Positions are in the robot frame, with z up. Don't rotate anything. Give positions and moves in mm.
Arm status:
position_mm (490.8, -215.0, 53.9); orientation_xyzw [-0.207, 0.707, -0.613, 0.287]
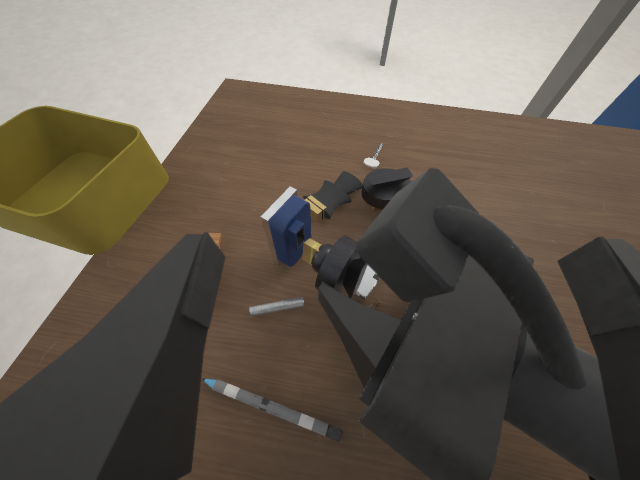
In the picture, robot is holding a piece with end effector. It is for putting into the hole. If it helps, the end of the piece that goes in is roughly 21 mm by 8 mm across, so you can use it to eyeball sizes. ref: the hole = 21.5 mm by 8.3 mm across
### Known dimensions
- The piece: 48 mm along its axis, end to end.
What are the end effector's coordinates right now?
(490.8, -215.0, 53.9)
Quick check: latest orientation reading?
[-0.207, 0.707, -0.613, 0.287]
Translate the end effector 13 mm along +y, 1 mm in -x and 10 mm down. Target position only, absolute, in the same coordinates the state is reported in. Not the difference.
(489.8, -202.0, 43.9)
